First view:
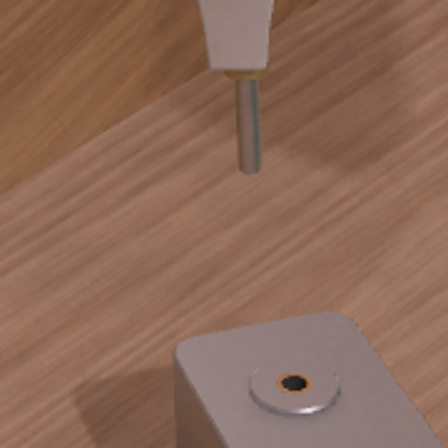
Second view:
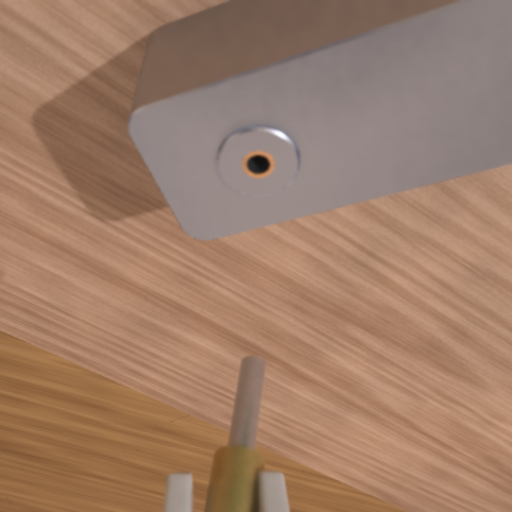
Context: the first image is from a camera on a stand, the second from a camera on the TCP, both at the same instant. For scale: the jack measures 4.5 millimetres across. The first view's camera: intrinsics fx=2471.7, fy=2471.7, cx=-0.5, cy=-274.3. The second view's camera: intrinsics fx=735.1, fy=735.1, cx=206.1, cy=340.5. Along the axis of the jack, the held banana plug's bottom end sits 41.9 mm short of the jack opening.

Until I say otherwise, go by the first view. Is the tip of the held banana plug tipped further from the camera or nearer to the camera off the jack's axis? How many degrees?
5 degrees nearer
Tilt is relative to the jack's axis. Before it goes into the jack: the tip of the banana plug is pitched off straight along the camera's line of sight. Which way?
Toward the lens
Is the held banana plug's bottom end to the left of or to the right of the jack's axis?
Left
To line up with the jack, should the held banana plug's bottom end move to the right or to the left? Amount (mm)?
6.8 mm right
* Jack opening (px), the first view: (294, 383)
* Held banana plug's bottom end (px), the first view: (250, 171)
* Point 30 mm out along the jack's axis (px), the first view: (292, 232)
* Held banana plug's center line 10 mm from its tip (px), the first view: (248, 116)
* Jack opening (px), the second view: (258, 164)
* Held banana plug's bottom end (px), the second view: (253, 360)
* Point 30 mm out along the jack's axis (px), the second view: (253, 277)
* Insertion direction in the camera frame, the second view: [0.07, -0.77, 0.63]
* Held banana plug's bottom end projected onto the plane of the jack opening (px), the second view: (260, 193)
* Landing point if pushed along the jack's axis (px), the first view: (254, 385)
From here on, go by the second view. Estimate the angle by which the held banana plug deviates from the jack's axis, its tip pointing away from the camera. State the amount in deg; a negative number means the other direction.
-1
